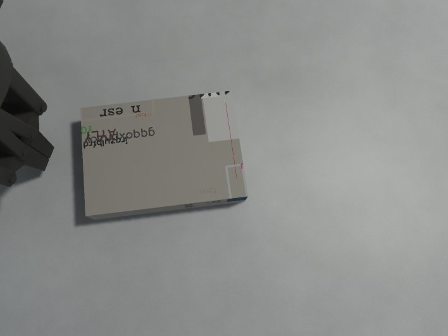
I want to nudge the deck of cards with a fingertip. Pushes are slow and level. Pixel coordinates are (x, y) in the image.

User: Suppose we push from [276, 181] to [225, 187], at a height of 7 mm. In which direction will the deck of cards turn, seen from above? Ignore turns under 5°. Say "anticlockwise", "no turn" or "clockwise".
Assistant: clockwise
